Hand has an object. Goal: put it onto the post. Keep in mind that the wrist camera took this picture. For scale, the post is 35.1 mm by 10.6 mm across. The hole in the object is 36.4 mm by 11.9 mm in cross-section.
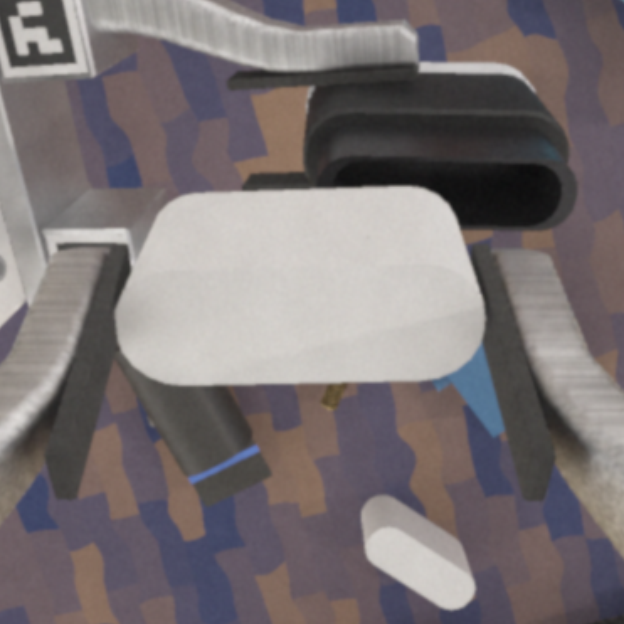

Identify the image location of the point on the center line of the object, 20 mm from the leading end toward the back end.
(298, 323)
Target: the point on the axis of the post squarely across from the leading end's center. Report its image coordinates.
(454, 223)
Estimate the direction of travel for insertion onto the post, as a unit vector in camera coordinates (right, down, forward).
[0.04, -0.45, 0.89]
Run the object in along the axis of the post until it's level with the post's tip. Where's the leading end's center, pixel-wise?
(306, 210)
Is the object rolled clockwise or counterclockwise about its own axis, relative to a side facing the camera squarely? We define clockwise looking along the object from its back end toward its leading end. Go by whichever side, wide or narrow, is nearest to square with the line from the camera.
Counterclockwise
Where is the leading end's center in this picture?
(303, 240)
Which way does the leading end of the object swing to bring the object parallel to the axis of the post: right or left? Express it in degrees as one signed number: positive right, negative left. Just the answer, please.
0
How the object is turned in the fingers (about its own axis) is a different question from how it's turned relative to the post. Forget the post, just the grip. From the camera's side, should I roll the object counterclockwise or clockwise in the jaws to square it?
clockwise
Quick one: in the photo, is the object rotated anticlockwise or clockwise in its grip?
It's rotated anticlockwise in its grip.
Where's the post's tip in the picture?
(445, 194)
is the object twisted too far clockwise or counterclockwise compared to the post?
counterclockwise
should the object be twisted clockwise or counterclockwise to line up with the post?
clockwise
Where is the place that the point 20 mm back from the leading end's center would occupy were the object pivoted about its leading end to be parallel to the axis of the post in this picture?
(297, 323)
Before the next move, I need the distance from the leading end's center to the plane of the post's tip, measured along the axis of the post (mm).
9.5 mm
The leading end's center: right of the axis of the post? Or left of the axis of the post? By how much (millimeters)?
Left, 19.1 mm
